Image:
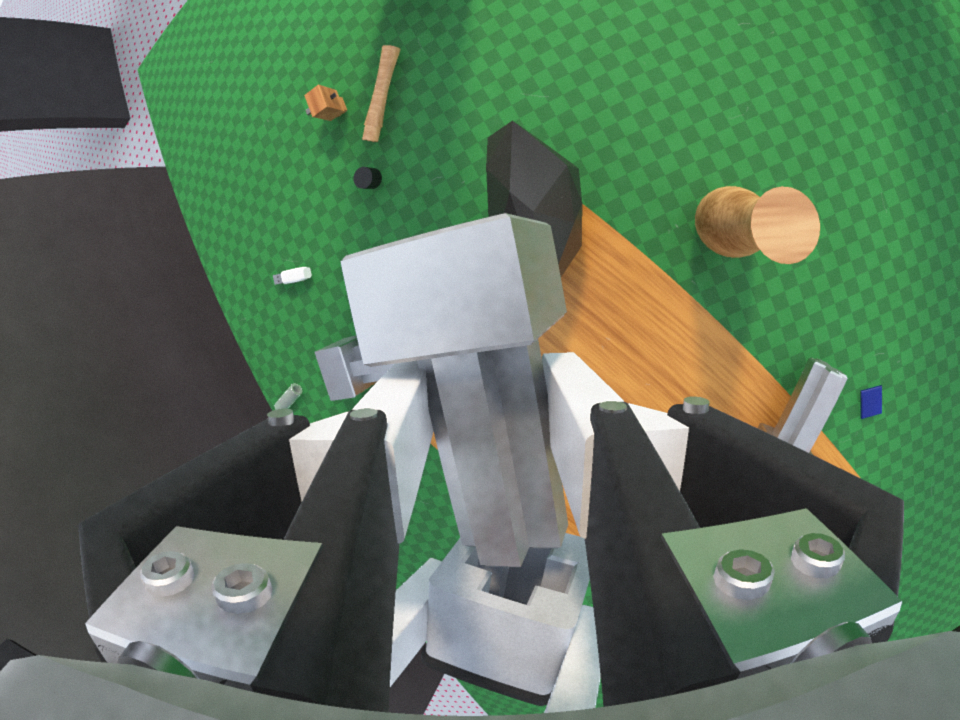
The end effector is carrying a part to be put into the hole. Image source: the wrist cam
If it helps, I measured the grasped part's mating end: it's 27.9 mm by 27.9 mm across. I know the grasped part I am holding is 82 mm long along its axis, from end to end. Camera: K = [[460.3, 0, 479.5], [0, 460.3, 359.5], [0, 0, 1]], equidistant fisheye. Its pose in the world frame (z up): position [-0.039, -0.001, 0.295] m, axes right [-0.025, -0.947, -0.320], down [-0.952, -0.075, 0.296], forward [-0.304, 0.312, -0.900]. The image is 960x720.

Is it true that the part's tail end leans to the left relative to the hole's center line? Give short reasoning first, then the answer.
Tip at (516, 539)
50 mm back along its center line: (480, 366)
If it were straight, that would be at (543, 368)
The difference has a component of 62.9 px to the left
At about 4.18 px/mm, that's 62.9 / 4.18 = 15.0 mm
Its tail end leans asin(15.0 / 50) = 17° that way, so its tip points to the right
=> yes
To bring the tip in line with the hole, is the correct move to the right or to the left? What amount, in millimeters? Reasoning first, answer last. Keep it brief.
Tip at (516, 539), hole at (520, 563)
Gap along the axis ≈ 9.9 mm
Pushed straight in, it lands at (511, 565)
Its miss has a component of 8.9 px to the left
Scale that way ≈ 3.43 px/mm
Offset = 8.9 / 3.43 = 2.6 mm
=> right, 2.6 mm
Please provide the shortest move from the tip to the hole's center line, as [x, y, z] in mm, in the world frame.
[-0.4, -2.3, -1.9]
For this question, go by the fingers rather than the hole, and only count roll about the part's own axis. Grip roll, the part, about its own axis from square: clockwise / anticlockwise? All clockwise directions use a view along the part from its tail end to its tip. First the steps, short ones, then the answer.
Across its tip, its midline runs from (474, 538) to (560, 539)
Square in the fingers, that would run from (471, 546) to (561, 530)
So it's rolled about 20° clockwise
=> clockwise
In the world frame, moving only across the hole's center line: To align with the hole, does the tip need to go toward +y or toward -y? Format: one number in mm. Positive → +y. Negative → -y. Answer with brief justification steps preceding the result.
Move to the right ≈ 2.6 mm, along [-0.11, -0.98, -0.14]
Move away from the viewer ≈ 1.6 mm, along [-0.04, 0.14, -0.99]
y: 2.6 × -0.98 + 1.6 × 0.14 = -2.3 mm
=> -2.3
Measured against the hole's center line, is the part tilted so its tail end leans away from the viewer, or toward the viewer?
away
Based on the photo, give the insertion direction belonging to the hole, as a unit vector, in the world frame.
[-0.99, 0.11, 0.06]
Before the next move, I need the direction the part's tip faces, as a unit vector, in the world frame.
[-0.98, -0.20, 0.06]
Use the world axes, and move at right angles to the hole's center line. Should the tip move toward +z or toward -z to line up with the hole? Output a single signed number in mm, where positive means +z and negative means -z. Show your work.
Move to the right ≈ 2.6 mm, along [-0.11, -0.98, -0.14]
Move away from the viewer ≈ 1.6 mm, along [-0.04, 0.14, -0.99]
z: 2.6 × -0.14 + 1.6 × -0.99 = -1.9 mm
=> -1.9
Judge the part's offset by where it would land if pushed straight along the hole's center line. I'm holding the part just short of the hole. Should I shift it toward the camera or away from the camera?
I should shift it away from the camera.
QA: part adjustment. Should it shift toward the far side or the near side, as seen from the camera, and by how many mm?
Far side, 1.6 mm
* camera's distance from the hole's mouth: 13.9 cm
